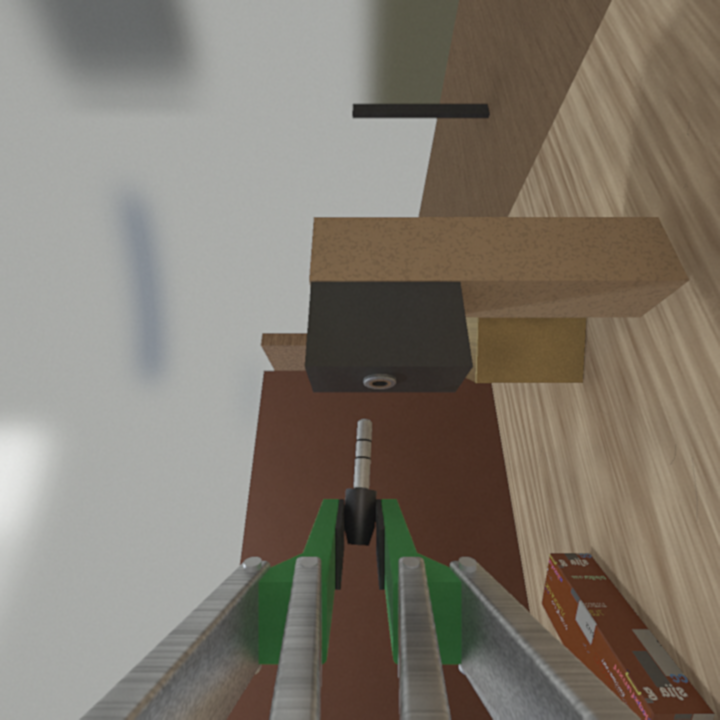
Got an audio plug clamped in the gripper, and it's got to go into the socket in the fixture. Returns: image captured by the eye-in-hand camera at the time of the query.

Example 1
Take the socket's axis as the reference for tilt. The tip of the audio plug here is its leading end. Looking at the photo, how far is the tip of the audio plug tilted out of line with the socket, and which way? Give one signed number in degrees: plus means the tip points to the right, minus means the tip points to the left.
3.4°

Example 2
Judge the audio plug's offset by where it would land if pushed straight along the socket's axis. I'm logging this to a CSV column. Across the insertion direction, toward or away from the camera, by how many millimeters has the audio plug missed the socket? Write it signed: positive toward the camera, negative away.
-21

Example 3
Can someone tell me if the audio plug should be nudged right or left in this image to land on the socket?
It should be nudged right.

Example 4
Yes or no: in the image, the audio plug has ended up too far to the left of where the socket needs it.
Yes

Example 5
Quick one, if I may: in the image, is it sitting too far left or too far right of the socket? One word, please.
left
